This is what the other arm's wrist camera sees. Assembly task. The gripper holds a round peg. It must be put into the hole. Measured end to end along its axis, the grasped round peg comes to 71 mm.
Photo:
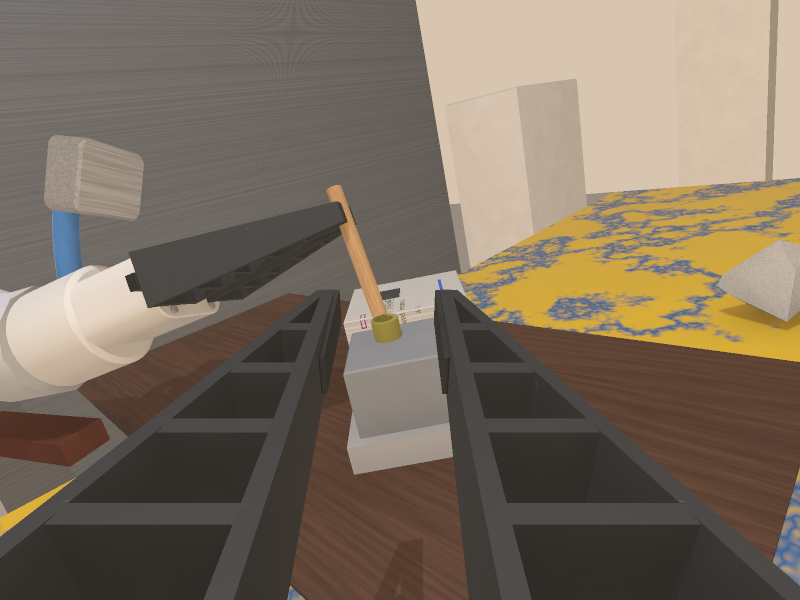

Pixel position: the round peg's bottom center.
(379, 315)
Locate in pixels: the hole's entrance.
(384, 318)
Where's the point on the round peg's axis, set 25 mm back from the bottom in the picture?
(363, 270)
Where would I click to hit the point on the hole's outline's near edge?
(384, 321)
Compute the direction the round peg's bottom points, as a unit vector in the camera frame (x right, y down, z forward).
[0.34, 0.94, -0.03]
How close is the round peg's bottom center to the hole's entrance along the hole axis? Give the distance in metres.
0.0026 m
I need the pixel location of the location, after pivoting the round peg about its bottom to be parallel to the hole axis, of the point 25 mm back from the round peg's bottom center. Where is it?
(369, 270)
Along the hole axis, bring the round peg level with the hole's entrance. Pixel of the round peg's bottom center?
(381, 320)
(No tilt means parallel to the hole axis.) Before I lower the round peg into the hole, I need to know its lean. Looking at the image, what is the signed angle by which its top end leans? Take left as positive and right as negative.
7.3°
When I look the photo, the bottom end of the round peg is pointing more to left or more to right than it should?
right
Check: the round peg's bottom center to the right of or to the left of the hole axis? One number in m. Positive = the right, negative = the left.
-0.0018
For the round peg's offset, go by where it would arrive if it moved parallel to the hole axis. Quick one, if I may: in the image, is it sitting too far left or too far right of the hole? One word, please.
left
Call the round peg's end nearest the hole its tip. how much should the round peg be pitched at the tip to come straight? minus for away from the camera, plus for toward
-19.9°
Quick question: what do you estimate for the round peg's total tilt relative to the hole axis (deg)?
21.1
